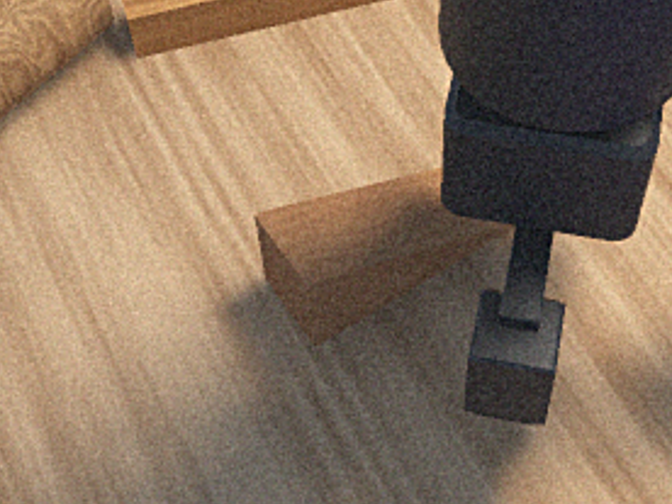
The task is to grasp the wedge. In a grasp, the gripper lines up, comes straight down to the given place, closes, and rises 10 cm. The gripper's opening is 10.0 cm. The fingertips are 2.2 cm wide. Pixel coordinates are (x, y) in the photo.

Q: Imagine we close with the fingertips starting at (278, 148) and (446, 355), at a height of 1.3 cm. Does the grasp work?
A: Yes
